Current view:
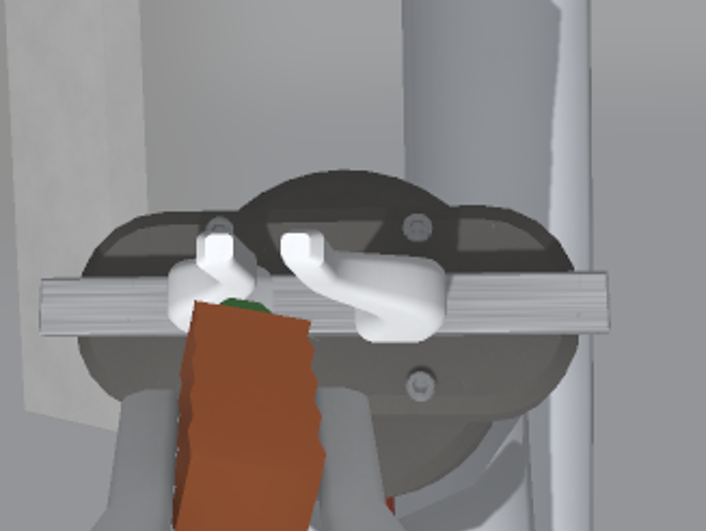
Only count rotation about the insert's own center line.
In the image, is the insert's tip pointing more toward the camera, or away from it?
away
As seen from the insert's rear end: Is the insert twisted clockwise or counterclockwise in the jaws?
clockwise
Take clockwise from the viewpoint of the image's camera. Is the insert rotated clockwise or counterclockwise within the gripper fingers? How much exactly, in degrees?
clockwise, 12°
